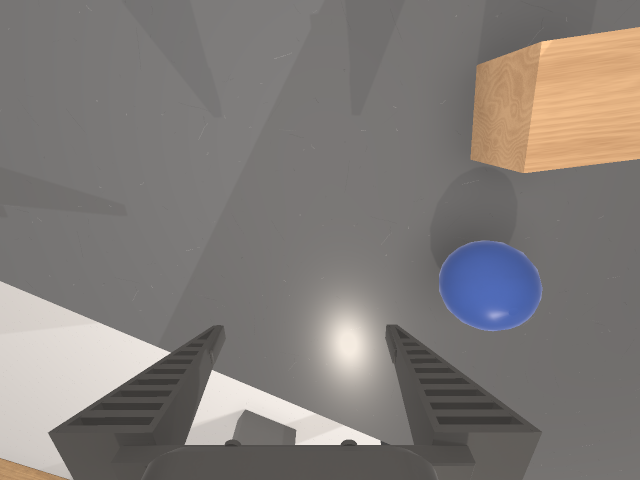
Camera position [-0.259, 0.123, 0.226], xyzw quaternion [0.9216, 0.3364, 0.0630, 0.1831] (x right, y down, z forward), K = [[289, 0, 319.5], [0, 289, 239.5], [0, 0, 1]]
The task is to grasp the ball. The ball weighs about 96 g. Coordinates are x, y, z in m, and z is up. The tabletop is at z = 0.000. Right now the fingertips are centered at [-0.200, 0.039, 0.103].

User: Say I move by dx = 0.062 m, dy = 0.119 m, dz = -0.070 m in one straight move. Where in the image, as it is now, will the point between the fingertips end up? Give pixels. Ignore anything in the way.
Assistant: [490, 202]

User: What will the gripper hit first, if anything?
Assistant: Nothing

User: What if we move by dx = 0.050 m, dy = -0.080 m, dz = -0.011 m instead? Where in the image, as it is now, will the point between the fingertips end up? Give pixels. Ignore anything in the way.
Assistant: [290, 429]

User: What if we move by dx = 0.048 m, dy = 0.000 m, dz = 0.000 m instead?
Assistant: [371, 375]

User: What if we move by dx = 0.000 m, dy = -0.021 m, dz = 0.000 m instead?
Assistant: [281, 354]

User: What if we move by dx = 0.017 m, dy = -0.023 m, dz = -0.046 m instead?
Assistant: [306, 320]

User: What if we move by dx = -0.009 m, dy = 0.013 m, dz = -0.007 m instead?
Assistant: [307, 299]

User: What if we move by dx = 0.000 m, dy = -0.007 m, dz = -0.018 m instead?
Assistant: [298, 319]

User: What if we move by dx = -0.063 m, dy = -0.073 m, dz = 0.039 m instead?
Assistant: [79, 421]

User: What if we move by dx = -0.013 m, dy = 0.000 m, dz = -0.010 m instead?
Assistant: [287, 306]
